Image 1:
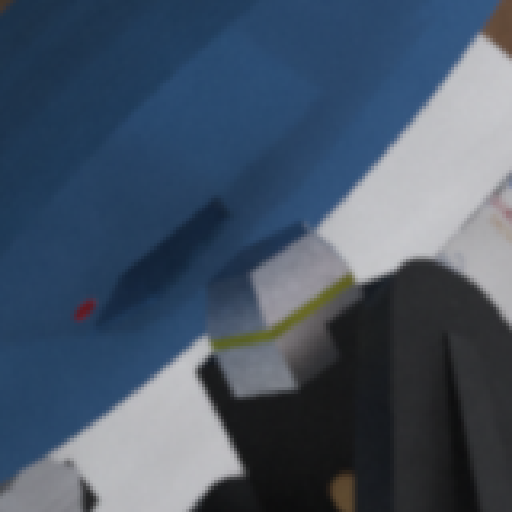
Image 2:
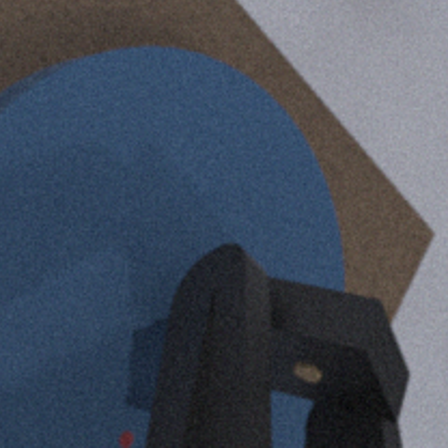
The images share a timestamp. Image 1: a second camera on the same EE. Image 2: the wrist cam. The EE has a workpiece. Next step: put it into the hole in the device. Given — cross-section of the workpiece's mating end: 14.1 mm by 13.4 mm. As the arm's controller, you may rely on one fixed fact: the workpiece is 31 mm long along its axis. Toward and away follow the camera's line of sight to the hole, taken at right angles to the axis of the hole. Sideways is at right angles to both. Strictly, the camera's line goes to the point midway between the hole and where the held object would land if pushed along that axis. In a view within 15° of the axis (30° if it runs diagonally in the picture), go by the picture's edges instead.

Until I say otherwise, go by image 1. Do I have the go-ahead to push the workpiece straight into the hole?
Not yet. Swing the workpiece's tail end 13.5° to the right and 23.9° toward the viewer, pivoting on its leading end. Shift the workpiece 7 mm to the left and 2 mm toward the viewer. Then guide it straight in.
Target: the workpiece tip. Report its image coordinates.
[261, 251]
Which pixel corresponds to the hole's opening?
[164, 266]
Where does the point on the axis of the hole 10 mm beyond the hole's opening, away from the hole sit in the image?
[239, 357]
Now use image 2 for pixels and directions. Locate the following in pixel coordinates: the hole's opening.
[171, 366]
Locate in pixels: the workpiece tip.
[190, 316]
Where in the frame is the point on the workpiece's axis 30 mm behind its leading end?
[381, 360]
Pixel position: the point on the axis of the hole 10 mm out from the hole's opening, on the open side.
[208, 376]
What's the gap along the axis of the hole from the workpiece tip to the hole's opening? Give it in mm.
5 mm
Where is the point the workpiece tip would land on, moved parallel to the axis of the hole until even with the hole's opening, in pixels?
[174, 312]
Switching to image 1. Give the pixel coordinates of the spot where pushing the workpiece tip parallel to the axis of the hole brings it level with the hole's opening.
[228, 212]
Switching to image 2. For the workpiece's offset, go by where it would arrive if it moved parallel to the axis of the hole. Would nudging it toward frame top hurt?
Yes
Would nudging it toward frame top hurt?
Yes
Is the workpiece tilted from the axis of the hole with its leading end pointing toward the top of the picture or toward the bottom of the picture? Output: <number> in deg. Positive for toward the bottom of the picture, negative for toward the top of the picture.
-0.8
